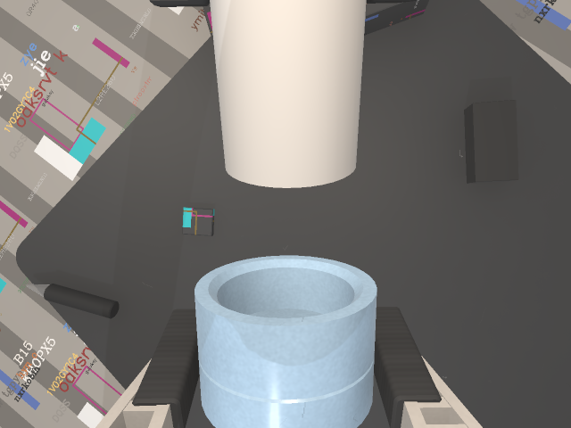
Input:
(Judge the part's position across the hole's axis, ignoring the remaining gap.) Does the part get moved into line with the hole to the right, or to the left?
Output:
left
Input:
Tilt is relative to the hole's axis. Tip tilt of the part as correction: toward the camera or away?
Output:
As correction, the tip should be tilted 14.5° toward the camera.
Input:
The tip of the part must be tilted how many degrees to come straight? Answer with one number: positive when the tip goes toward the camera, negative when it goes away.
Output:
+14.5°
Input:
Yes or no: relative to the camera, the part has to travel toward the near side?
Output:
No
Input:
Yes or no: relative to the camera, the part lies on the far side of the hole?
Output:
No
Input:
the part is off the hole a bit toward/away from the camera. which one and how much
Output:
toward, 4.4 mm
